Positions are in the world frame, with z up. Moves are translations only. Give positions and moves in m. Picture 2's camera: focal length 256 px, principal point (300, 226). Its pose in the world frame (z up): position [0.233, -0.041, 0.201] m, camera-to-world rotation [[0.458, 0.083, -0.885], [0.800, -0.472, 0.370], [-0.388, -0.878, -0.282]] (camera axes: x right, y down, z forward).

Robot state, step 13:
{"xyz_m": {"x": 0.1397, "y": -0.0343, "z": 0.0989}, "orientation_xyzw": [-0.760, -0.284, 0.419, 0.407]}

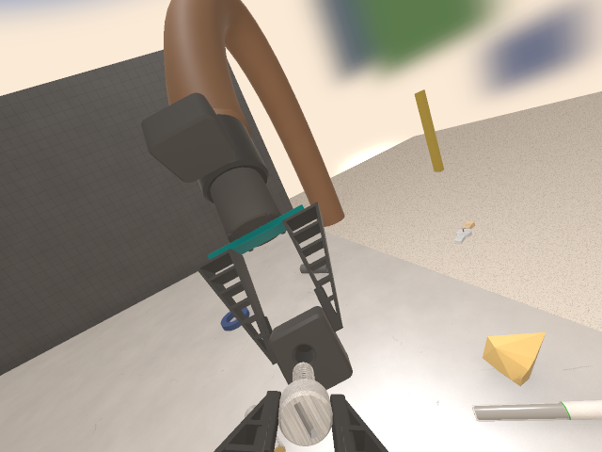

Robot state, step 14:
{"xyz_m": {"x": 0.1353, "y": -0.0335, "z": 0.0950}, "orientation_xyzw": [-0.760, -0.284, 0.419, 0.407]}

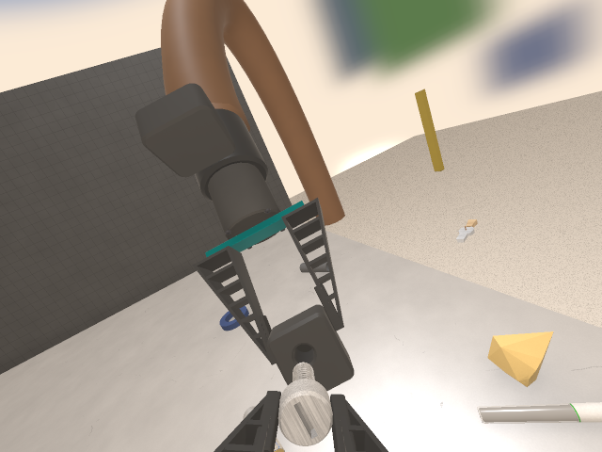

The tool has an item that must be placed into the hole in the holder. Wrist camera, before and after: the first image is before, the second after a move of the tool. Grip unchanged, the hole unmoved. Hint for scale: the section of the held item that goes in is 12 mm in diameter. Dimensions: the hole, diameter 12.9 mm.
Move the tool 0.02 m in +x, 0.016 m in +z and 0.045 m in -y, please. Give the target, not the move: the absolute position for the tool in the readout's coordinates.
{"x": 0.1553, "y": -0.0785, "z": 0.1110}
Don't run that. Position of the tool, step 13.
{"x": 0.1397, "y": -0.0343, "z": 0.0989}
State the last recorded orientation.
[-0.760, -0.284, 0.419, 0.407]
